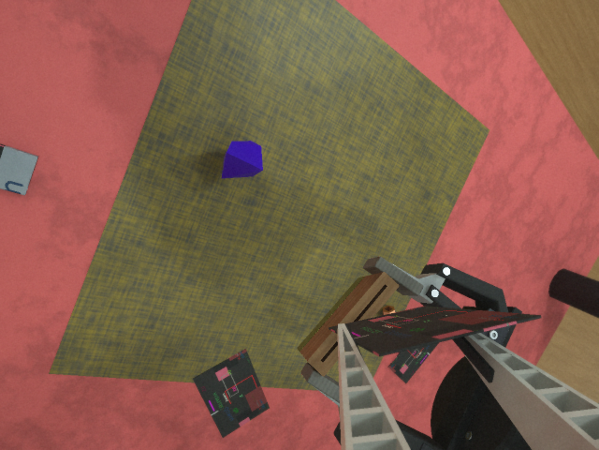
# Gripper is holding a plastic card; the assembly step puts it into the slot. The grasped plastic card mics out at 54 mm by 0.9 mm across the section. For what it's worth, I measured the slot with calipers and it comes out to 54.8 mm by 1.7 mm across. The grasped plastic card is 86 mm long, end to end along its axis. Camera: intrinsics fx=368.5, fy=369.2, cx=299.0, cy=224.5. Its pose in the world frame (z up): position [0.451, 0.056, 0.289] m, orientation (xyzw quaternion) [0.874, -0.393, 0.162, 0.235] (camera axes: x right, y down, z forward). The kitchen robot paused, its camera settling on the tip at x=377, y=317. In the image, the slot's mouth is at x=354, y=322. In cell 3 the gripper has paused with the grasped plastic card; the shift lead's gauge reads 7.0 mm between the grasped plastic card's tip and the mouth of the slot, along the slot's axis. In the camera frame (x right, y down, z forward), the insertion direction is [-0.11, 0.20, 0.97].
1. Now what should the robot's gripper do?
Roll the plastic card 35.4 degrees counterclockwise, as seen from its back end. Shift the plastic card 5 mm down in the image and 10 mm towards the camera. Then slide it straight in.
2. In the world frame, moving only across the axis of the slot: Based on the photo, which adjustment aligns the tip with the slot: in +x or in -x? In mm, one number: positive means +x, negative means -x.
-9
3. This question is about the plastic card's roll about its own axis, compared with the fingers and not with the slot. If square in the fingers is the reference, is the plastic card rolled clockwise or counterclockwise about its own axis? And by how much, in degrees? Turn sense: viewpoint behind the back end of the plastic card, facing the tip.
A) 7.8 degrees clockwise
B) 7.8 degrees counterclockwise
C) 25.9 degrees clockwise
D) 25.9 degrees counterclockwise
B
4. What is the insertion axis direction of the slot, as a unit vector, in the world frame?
[-0.13, -0.57, -0.81]
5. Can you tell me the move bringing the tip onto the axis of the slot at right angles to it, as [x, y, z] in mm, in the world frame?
[-8.7, 5.8, -2.7]
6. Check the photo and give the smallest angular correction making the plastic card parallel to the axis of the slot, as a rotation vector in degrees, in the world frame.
[0, 1, -1]
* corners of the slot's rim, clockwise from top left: x=384, y=284, x=386, y=287, x=323, y=361, x=321, y=359
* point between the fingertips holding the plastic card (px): x=395, y=324
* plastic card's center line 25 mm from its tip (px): x=393, y=320
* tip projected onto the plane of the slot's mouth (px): x=373, y=316
